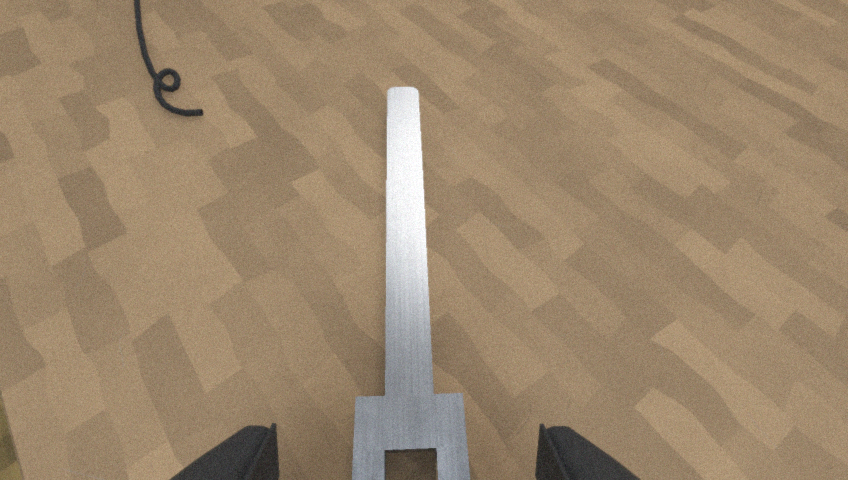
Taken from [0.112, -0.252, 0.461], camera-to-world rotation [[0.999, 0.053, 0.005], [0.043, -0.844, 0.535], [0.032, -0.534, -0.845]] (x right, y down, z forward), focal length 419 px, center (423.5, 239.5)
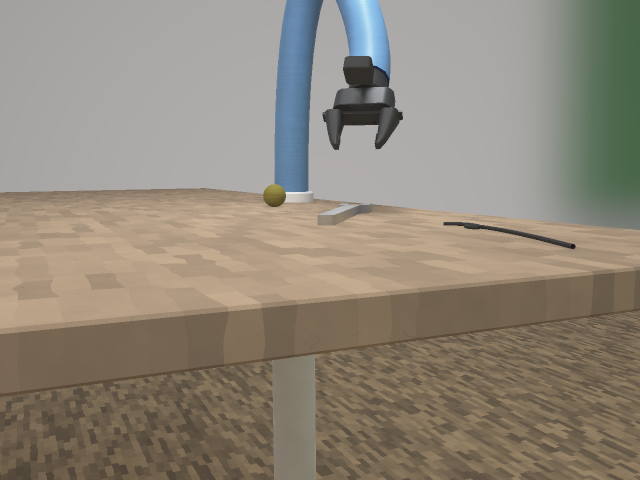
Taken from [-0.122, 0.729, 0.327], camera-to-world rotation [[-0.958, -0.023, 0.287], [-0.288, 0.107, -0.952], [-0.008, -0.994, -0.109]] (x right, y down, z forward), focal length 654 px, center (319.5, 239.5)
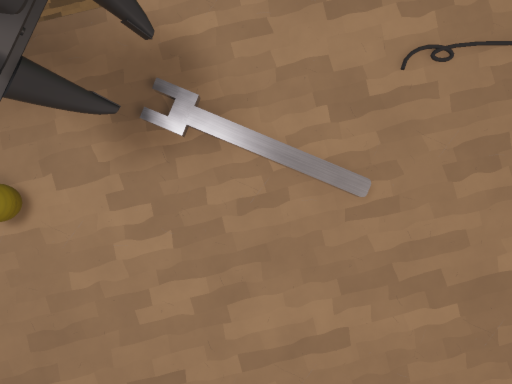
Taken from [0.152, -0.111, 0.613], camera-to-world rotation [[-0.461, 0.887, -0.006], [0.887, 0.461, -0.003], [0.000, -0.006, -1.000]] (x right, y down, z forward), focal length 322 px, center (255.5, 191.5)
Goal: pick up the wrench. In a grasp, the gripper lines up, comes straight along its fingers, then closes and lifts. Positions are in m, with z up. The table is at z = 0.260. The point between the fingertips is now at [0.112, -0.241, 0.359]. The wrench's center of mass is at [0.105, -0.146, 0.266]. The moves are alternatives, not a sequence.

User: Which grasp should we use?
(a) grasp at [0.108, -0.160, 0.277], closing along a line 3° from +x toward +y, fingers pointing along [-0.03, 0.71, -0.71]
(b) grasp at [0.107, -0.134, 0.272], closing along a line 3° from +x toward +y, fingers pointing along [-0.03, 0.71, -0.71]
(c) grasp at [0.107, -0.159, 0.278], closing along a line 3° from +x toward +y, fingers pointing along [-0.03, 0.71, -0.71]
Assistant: (b)

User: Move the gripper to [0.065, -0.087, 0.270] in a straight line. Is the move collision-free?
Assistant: No.
